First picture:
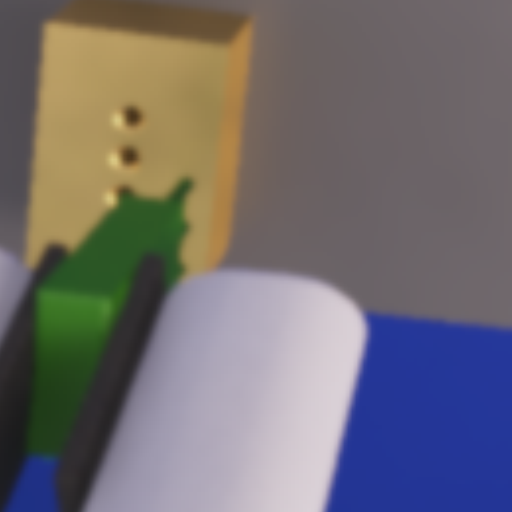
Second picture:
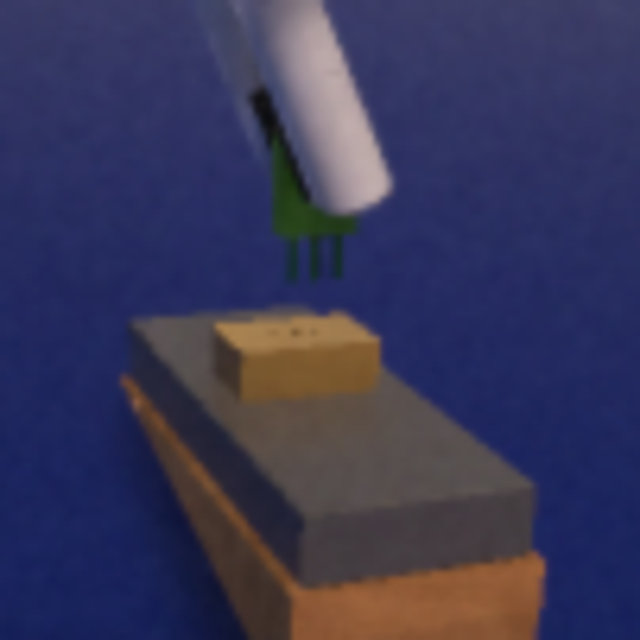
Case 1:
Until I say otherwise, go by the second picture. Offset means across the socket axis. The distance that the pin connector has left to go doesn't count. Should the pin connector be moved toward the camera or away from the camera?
away from the camera
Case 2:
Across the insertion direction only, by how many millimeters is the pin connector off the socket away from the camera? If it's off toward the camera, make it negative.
-7.0 mm
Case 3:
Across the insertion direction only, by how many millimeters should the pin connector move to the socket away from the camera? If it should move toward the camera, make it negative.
+7.0 mm
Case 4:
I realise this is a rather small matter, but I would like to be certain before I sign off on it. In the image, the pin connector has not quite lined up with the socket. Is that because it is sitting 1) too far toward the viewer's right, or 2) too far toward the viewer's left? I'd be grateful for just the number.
1
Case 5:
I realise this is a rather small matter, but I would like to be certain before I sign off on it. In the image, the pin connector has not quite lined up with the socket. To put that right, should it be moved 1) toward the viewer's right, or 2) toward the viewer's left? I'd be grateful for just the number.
2
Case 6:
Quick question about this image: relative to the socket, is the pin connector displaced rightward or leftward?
It's displaced rightward.
